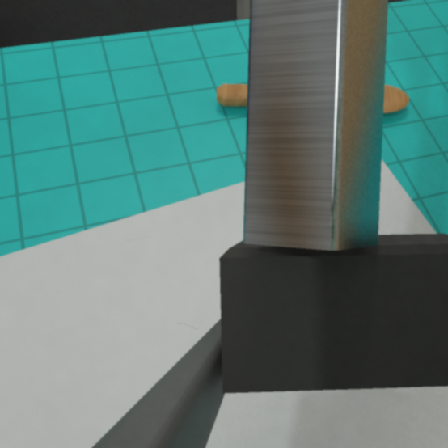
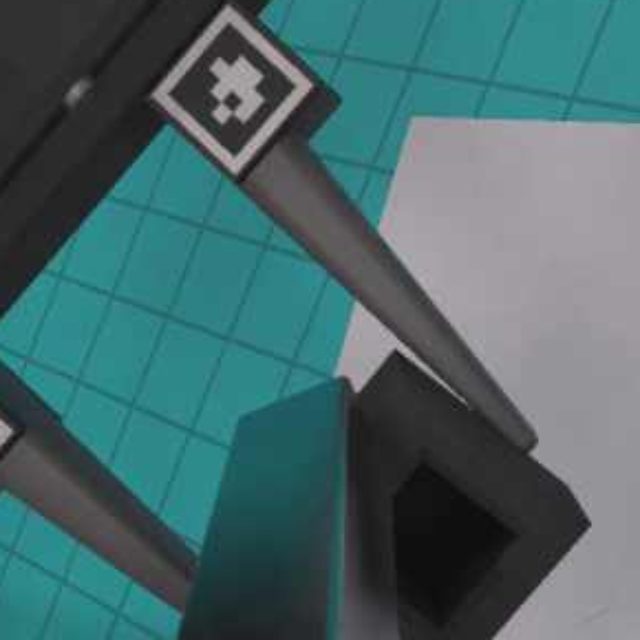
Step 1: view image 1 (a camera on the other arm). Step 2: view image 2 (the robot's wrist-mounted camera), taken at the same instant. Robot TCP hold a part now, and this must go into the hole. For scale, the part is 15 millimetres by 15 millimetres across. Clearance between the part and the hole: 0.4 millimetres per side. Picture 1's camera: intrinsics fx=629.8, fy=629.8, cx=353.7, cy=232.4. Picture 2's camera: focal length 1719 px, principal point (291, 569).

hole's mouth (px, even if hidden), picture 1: (317, 239)
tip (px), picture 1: (312, 244)
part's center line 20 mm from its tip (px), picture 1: (317, 105)
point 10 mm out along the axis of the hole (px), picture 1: (316, 182)
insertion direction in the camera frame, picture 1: [0.01, 1.00, 0.05]
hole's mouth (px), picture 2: (432, 549)
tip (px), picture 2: (314, 450)
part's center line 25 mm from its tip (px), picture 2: (307, 510)
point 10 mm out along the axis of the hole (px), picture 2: (438, 572)
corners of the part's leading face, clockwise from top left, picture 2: (234, 418), (347, 372), (393, 482), (281, 526)
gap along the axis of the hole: 0.7 mm
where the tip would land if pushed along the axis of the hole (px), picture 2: (314, 449)
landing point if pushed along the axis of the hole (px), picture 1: (312, 248)
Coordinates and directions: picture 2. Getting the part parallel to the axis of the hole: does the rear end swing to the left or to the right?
right
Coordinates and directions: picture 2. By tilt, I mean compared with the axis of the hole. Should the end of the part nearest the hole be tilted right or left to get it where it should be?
left
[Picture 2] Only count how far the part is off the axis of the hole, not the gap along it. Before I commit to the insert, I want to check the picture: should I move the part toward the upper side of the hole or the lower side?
Move it toward the lower side in the picture.
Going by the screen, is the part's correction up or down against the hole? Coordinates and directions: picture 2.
The correction is down on the screen.
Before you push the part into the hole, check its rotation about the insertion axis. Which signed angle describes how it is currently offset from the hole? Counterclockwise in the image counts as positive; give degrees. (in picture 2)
-29°
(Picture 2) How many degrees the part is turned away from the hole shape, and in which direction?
29° clockwise
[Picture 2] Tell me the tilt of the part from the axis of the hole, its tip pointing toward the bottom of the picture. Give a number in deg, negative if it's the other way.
-2
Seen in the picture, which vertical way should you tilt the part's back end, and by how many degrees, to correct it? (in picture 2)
Up, 2°
